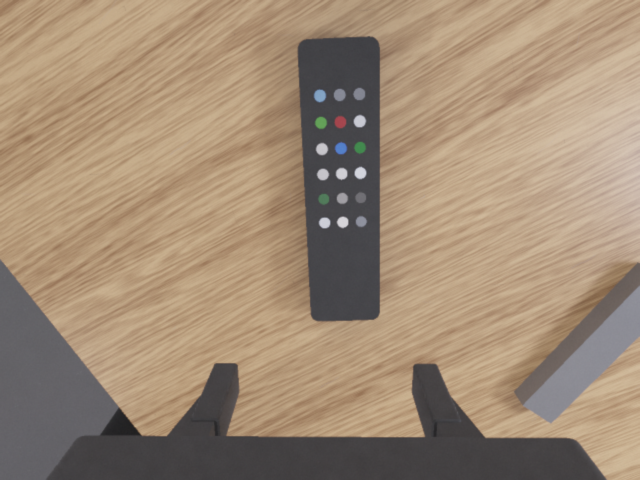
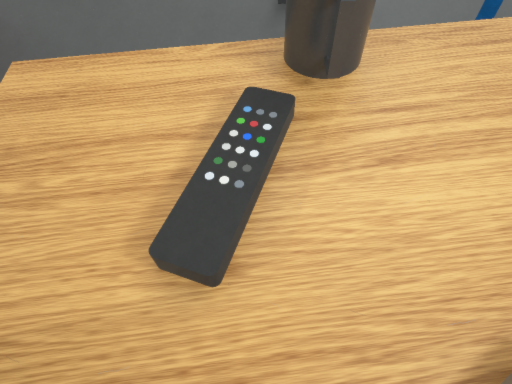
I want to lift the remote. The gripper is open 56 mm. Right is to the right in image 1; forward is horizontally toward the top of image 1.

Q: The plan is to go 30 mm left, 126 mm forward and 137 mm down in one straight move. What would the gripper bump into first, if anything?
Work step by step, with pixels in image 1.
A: Path of the gripper's tip: (325, 378) to (269, 24)
Height above the table: 179 mm to 43 mm
Nothing is in the way.
Answer: Nothing
